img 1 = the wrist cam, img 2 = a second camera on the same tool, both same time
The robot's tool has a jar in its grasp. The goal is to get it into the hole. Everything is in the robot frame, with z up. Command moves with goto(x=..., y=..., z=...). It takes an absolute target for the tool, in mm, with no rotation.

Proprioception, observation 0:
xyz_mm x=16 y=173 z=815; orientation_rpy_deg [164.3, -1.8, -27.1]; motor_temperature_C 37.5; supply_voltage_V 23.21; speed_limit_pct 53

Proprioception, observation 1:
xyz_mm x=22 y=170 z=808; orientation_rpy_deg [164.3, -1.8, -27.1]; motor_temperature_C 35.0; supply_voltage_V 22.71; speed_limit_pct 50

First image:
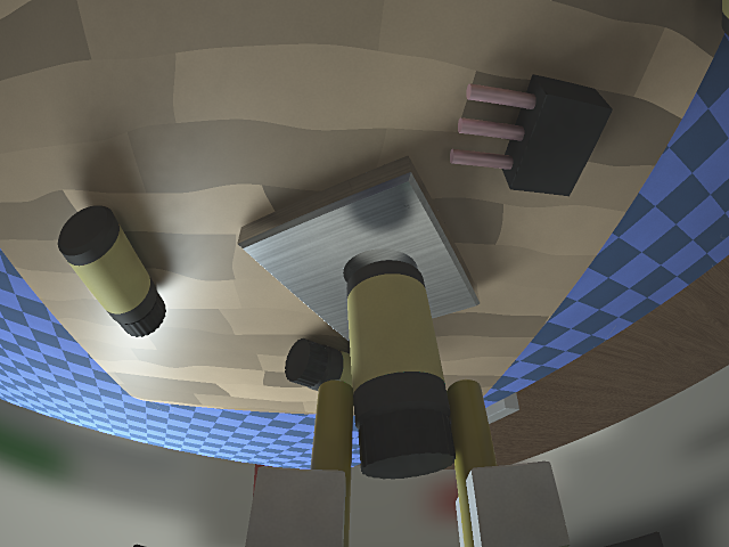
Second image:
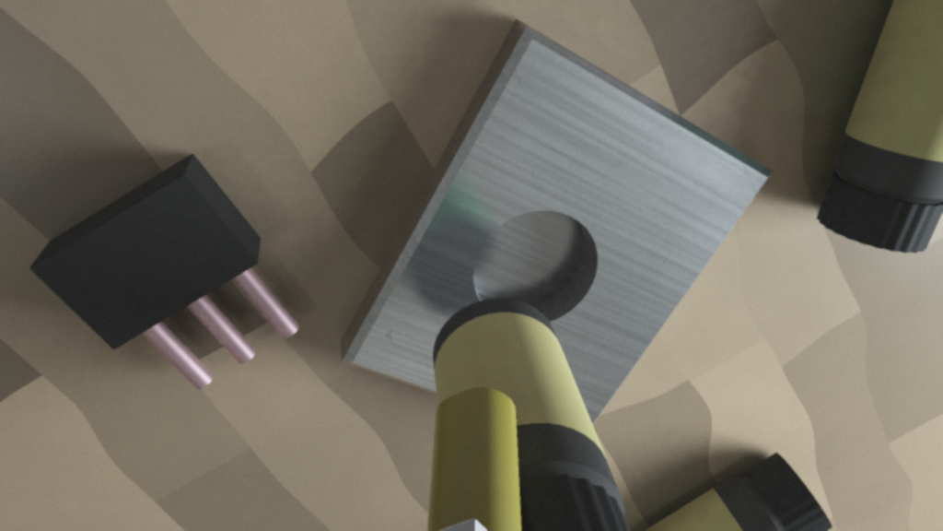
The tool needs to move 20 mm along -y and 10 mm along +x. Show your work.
Now at x=22 y=170 z=808
Move by x=10 y=-20 z=0
x: 22 + 10 = 32
y: 170 - 20 = 150
z: 808 + 0 = 808
So: goto(x=32, y=150, z=808)
